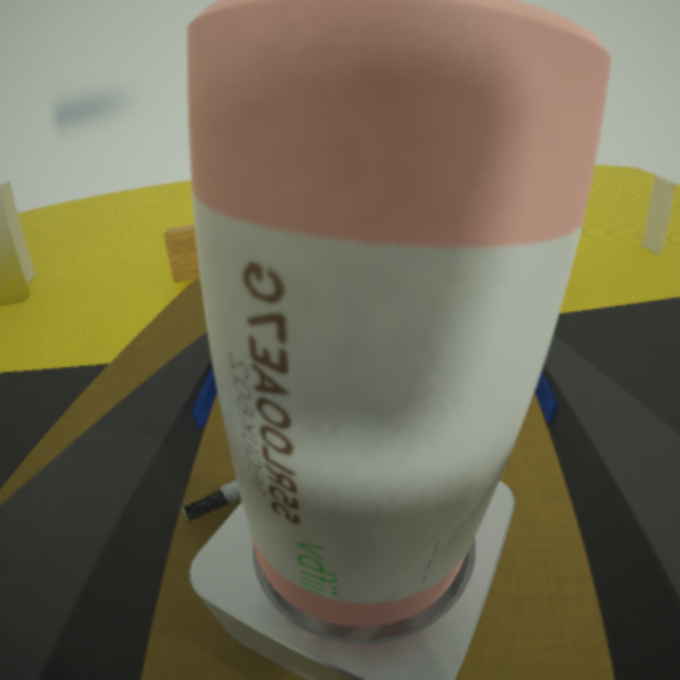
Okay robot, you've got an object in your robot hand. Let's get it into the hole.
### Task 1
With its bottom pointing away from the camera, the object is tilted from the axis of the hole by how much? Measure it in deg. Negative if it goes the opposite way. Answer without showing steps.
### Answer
0
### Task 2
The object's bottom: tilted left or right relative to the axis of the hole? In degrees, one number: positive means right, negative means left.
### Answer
-4
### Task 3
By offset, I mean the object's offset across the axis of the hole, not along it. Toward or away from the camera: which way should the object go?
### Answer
Away from the camera
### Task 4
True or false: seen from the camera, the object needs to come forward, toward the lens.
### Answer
False
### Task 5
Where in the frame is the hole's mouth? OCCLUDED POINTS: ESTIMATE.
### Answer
(363, 540)
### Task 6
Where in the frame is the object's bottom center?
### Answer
(359, 533)
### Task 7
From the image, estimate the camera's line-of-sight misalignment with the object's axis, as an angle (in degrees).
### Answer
31 degrees
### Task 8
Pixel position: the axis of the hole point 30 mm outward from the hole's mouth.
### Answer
(361, 485)
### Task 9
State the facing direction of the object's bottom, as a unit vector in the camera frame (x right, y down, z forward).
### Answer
[-0.06, 0.87, 0.50]
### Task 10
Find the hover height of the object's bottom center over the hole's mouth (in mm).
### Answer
7 mm
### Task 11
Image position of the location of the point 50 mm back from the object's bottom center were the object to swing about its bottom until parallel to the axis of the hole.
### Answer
(353, 419)
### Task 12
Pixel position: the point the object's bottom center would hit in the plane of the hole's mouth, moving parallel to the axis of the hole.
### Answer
(360, 543)
